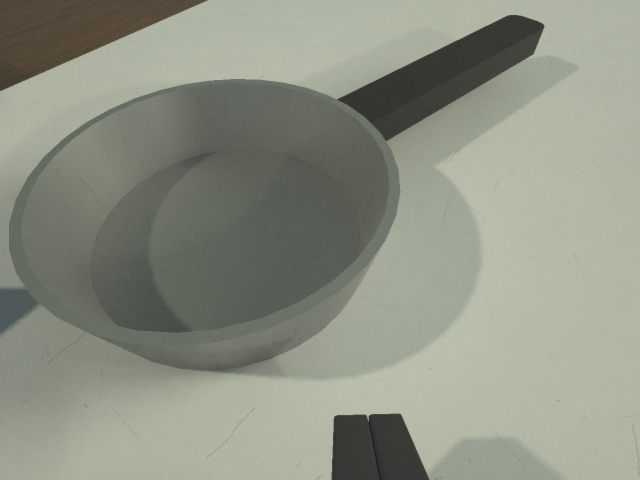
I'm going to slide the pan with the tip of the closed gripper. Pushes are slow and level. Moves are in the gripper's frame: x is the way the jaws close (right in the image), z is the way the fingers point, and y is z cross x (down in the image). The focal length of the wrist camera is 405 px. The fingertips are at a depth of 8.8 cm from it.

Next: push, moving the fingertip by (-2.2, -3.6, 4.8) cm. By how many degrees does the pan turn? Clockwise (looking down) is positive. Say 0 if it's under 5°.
0

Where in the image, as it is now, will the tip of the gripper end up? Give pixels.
(276, 236)

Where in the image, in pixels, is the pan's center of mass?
(257, 198)

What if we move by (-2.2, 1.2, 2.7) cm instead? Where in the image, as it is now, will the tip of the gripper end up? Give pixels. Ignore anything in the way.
(279, 413)

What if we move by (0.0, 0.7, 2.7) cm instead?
(355, 396)

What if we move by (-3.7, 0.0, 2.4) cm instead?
(220, 386)

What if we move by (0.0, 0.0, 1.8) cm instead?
(358, 395)
